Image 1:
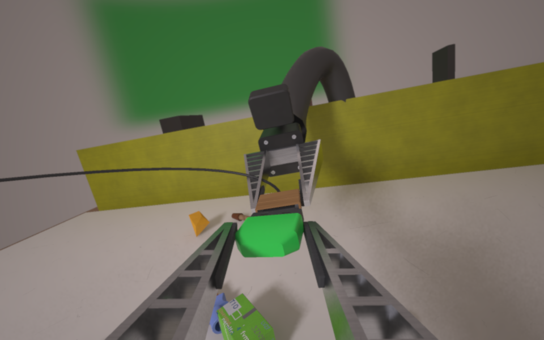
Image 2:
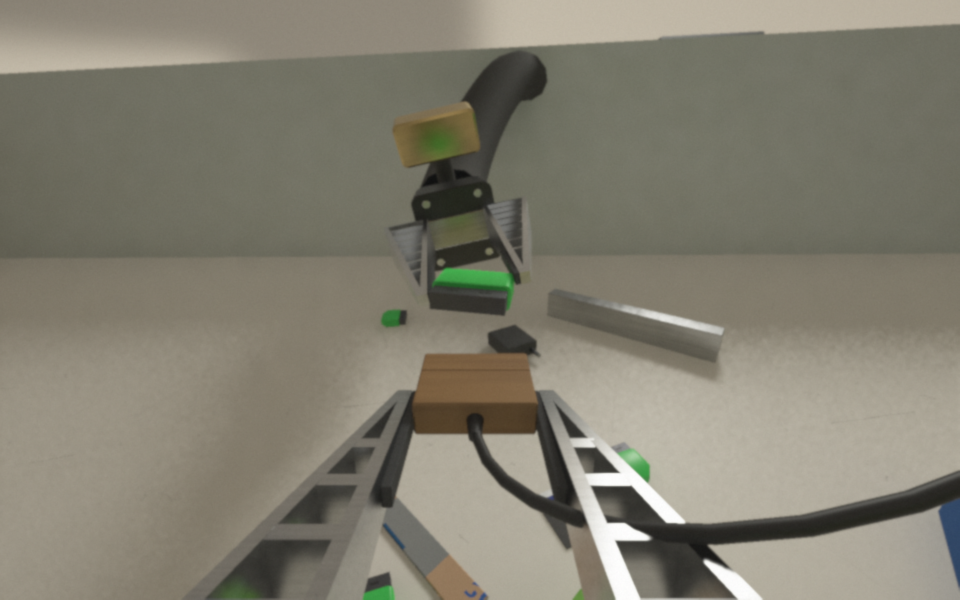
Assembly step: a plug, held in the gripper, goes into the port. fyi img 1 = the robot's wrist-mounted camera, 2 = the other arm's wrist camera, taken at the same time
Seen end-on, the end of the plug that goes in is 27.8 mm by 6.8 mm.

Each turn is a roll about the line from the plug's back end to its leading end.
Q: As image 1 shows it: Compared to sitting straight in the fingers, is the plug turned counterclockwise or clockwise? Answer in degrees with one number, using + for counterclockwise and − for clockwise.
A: 13
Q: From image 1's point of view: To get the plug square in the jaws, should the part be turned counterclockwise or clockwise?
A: clockwise
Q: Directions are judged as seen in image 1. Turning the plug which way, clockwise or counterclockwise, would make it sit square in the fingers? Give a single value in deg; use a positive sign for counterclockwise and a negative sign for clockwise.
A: -13
